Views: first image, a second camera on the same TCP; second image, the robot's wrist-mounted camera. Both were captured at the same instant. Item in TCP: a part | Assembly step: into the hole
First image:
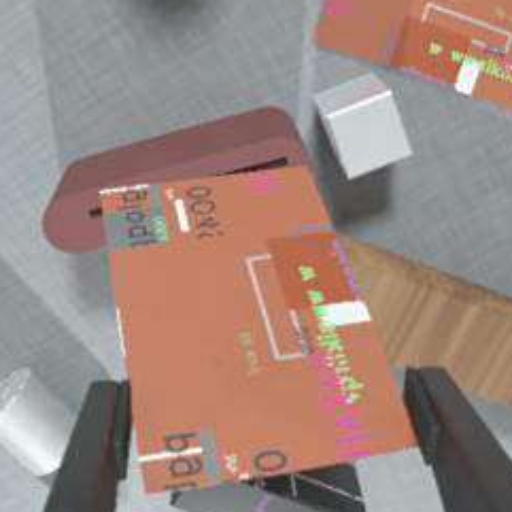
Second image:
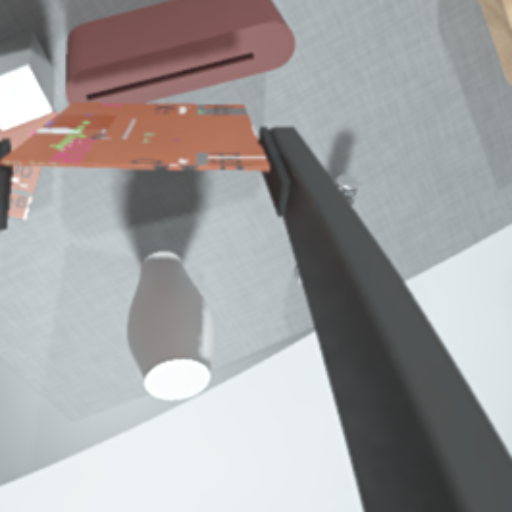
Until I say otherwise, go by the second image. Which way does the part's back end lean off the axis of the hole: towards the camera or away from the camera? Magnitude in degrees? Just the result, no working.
23° towards
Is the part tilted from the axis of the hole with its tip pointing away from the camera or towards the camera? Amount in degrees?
23° away
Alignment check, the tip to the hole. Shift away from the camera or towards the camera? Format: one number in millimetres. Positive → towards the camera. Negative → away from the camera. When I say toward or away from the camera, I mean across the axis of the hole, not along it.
4.0
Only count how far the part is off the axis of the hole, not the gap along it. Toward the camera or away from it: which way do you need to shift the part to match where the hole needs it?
Toward
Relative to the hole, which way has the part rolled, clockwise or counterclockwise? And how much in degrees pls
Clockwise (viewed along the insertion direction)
14° clockwise
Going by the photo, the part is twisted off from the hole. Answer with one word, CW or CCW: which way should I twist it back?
CCW
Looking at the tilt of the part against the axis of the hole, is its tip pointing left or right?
right
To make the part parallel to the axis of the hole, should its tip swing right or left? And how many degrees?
4° left
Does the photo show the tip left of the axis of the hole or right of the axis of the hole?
left
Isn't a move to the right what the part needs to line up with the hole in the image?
Yes
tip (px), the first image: (204,178)
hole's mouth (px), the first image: (187,187)
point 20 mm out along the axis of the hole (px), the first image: (186,214)
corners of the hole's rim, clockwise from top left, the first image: (88,210), (286,156), (288,165), (91,219)
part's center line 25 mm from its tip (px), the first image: (224,246)
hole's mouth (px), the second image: (170,76)
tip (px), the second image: (157,104)
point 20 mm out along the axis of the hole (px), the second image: (178,108)
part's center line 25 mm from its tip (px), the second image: (152,117)
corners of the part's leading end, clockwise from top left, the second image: (77,102), (239,104), (239,106), (77,105)
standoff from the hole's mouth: 8.4 mm
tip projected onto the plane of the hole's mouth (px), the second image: (155,91)
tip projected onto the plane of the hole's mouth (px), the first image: (204,168)
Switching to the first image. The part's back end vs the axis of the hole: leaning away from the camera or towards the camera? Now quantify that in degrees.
22° away
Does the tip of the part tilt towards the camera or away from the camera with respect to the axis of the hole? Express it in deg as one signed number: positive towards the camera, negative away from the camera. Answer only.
22
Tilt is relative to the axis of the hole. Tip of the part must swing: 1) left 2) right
2
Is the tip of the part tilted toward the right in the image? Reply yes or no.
no
